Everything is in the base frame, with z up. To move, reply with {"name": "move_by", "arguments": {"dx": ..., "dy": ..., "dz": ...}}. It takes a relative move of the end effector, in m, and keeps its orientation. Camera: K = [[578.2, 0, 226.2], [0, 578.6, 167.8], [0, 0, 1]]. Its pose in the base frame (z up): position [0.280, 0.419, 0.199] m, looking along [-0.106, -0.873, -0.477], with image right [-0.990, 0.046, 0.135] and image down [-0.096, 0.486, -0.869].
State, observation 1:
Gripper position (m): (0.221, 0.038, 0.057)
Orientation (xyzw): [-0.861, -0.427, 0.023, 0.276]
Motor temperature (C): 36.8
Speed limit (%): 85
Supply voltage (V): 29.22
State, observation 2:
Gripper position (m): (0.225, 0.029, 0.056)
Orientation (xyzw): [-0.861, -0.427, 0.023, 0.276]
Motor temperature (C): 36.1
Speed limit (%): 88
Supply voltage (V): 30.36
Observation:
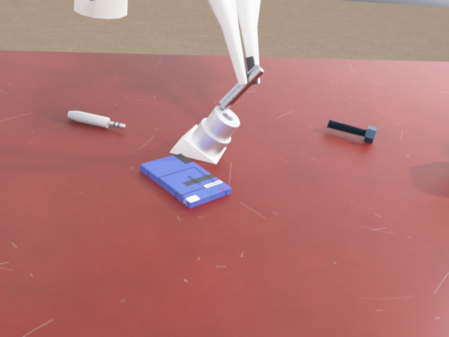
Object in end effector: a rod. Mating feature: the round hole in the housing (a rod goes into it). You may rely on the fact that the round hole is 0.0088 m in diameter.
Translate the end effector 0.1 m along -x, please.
{"name": "move_by", "arguments": {"dx": -0.100, "dy": 0.000, "dz": 0.000}}
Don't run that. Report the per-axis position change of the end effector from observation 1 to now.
(0.004, -0.009, -0.001)
